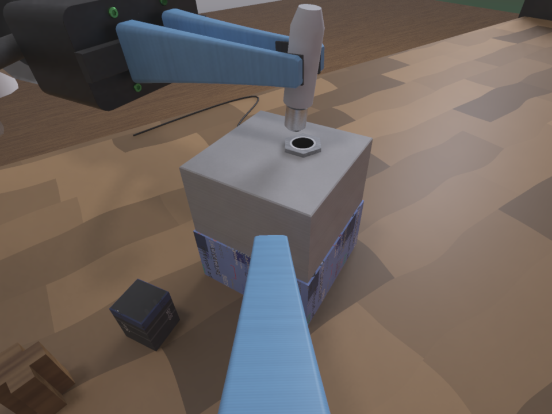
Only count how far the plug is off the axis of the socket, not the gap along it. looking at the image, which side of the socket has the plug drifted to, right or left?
left
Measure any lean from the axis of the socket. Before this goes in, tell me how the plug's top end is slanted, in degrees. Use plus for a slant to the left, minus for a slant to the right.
-6°
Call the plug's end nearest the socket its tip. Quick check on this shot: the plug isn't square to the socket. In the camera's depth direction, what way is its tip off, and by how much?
Away from the camera, 2°
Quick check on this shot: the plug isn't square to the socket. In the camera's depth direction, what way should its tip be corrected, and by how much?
Toward the camera, 2°
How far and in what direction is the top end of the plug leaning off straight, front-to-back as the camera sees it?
2° toward the camera
